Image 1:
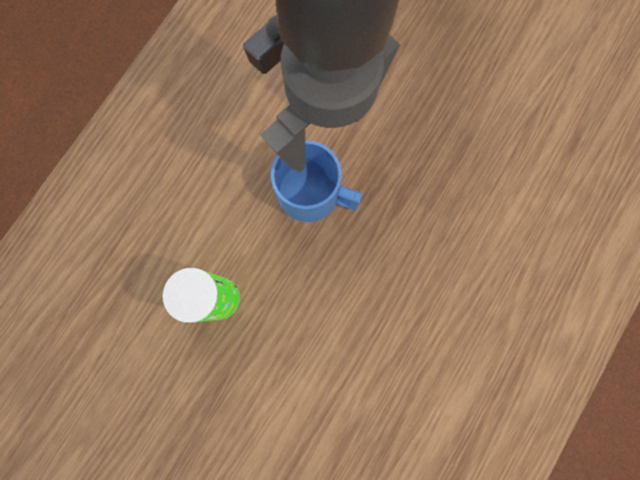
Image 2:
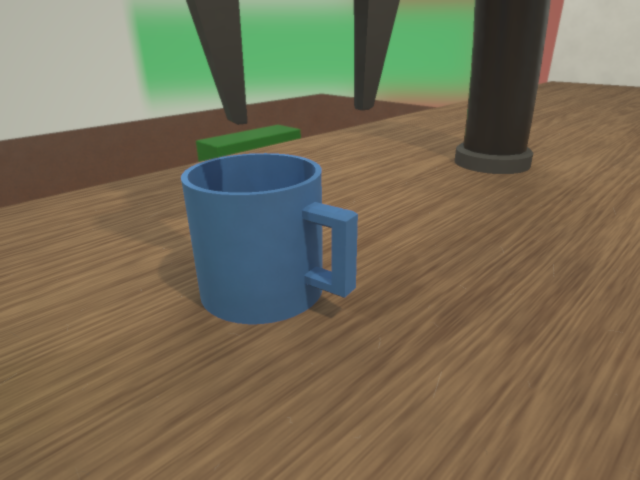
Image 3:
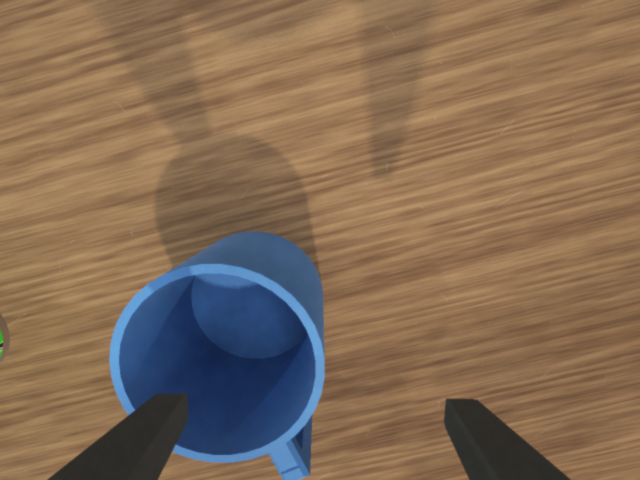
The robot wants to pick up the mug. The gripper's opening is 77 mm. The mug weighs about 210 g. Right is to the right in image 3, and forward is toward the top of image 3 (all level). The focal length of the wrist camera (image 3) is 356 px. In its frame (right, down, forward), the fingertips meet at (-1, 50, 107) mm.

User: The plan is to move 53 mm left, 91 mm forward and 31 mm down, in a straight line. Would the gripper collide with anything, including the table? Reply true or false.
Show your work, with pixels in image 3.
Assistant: Path of the gripper's tip: (316, 407) to (161, 110)
Height above the table: 108 mm to 77 mm
Nothing is in the way.
Answer: false

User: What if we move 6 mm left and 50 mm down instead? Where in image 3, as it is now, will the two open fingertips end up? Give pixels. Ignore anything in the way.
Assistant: (215, 334) and (391, 338)

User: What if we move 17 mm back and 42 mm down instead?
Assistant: (226, 379) and (408, 382)
